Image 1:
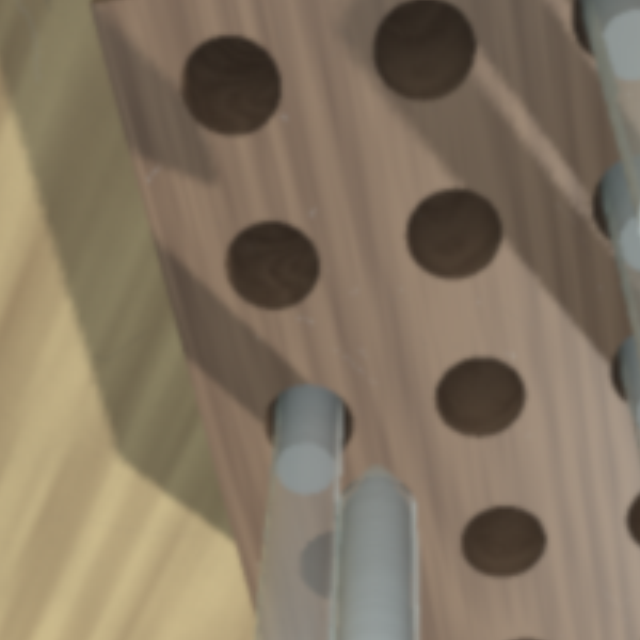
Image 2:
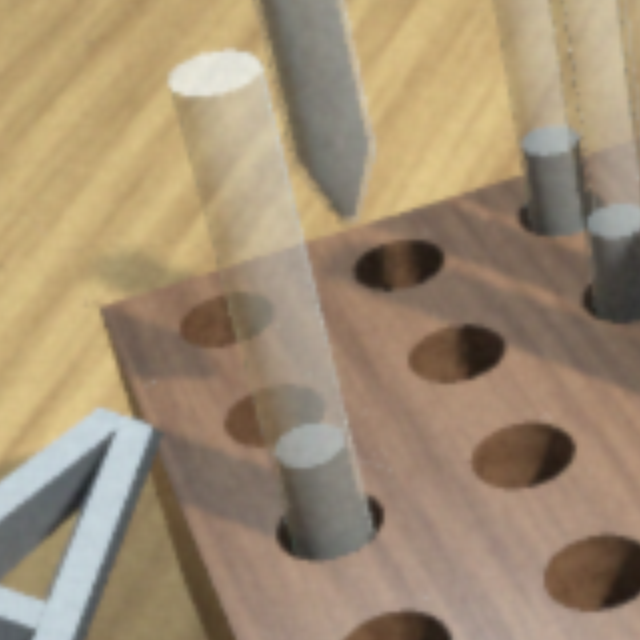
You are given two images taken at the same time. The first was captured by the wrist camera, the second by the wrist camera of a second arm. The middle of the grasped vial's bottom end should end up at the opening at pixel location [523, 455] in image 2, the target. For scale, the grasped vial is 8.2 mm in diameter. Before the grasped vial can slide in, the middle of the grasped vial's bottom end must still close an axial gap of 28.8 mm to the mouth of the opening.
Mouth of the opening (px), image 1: (480, 397)
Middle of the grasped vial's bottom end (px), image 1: (377, 472)
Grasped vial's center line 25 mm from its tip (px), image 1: (375, 608)
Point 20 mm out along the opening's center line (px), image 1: (487, 484)
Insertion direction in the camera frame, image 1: [0.03, -0.62, 0.78]
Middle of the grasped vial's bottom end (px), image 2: (348, 220)
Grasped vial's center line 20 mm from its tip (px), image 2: (308, 42)
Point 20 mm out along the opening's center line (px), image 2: (495, 301)
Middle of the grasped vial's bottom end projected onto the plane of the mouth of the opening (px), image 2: (398, 444)
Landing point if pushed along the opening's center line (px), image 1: (378, 347)
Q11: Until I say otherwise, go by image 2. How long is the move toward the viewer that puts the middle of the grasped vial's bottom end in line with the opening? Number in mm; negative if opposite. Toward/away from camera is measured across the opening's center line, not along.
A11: +6.3
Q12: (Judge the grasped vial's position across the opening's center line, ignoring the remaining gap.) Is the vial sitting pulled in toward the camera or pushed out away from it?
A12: Pushed out away from the camera, 6.3 mm.
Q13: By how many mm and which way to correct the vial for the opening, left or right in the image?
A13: 12.6 mm right
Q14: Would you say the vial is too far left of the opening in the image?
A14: Yes
